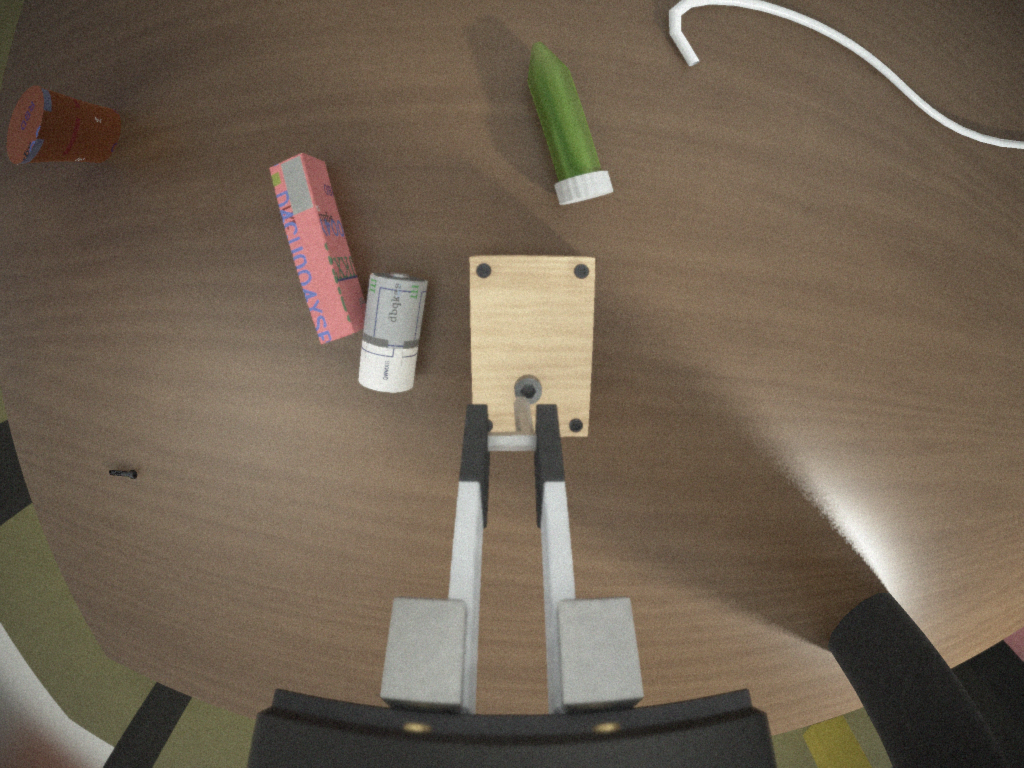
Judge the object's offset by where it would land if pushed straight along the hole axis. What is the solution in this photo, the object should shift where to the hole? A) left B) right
B
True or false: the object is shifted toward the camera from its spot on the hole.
False
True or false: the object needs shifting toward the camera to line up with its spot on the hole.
True
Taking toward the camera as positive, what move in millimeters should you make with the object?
2.2 mm
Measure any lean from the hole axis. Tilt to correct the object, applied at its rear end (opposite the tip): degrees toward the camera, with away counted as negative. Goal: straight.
1.6°
